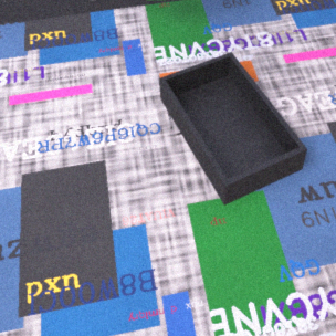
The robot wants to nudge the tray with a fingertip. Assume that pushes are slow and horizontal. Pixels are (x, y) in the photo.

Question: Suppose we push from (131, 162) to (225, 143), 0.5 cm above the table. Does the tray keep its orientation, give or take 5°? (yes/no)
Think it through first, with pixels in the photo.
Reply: In the photo, it goes mostly right.
The center of mass is at (228, 125).
The push's line passes below the center of mass.
Pushing right, below the center of mass, turns it counterclockwise.
Answer: no
